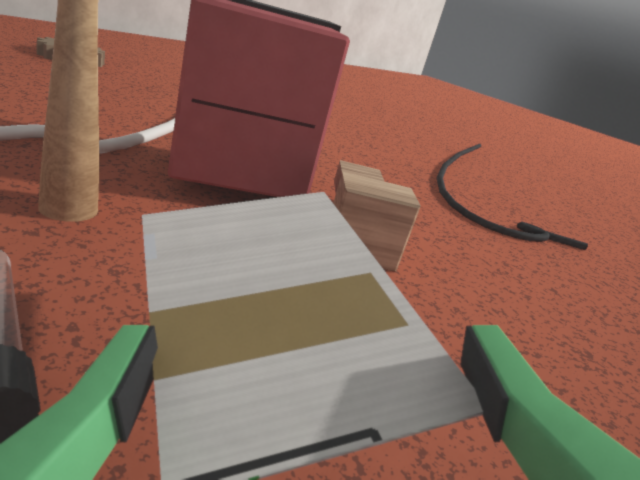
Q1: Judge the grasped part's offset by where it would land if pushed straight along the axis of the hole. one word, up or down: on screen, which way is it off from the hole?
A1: down
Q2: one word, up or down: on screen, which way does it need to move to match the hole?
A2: up
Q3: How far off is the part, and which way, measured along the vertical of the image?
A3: 6.7 mm toward the bottom
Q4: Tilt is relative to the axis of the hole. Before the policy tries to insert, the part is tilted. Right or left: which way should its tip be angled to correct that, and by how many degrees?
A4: Right, 10 degrees
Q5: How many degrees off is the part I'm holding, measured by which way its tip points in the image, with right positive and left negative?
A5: -10°
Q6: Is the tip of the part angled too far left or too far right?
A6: Too far left
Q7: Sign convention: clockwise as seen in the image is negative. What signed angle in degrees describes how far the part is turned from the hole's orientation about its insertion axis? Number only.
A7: 14
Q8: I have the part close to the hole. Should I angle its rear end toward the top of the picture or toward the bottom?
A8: Top
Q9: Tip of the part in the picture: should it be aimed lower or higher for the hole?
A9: lower
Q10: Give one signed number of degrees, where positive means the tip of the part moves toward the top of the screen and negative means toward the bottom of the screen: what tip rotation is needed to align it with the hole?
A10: -4
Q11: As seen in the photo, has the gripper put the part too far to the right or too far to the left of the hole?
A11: It has put it too far to the left.
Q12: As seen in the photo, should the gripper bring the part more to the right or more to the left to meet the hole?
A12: It should bring it more to the right.
